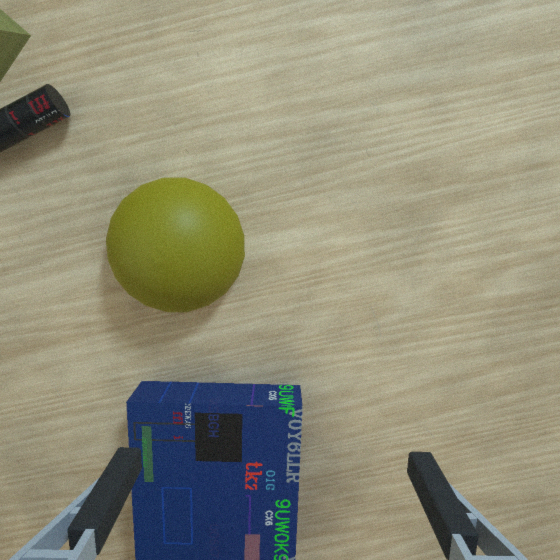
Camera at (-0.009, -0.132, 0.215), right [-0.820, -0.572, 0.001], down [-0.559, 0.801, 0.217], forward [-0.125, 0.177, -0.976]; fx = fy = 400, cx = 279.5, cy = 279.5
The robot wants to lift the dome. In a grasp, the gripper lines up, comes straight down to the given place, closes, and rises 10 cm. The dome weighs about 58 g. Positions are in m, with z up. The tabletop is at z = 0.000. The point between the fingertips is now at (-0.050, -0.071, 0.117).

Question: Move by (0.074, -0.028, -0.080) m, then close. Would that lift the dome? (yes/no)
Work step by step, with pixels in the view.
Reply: Open fingertips: (89, 207) and (258, 210)
Their height above the table: 0.037 m
Way in: clear.
Between the pads: nothing. They close 0.006 m short of it.
Answer: no
